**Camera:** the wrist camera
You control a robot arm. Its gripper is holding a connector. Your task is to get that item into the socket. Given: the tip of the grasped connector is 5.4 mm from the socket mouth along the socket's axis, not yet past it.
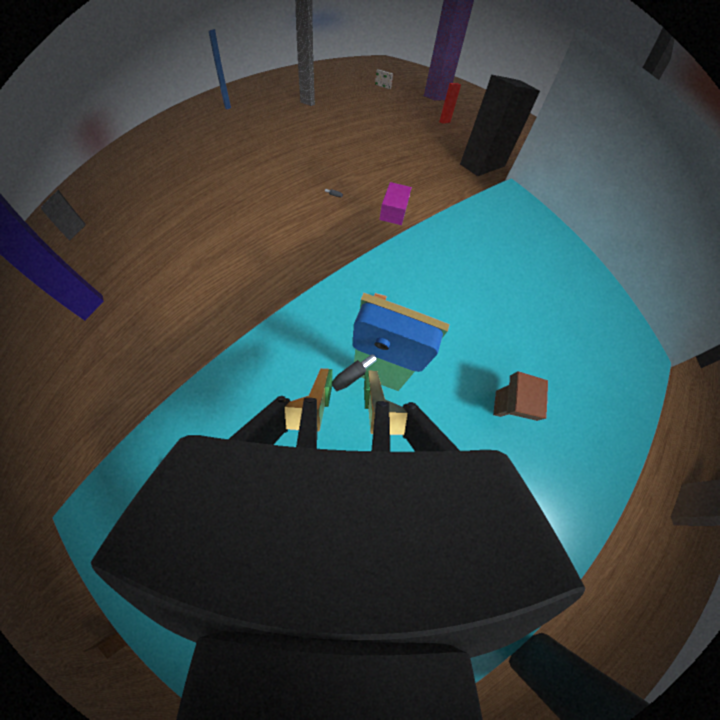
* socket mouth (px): x=381, y=346
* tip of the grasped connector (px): x=374, y=356
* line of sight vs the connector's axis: 75.6 degrees
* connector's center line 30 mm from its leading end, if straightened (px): x=359, y=397
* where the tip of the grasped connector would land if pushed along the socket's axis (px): x=377, y=349

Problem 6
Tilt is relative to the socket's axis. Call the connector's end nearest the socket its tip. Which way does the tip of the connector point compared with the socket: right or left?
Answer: Right

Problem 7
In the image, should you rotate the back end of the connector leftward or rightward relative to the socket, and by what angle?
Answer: Rightward, 31.7°

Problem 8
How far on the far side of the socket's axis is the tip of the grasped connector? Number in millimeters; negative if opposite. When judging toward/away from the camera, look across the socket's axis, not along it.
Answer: 8

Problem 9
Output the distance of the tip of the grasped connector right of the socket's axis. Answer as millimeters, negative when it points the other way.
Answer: -2

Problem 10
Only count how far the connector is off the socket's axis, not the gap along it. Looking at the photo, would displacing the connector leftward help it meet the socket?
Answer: No
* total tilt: 31.8 degrees
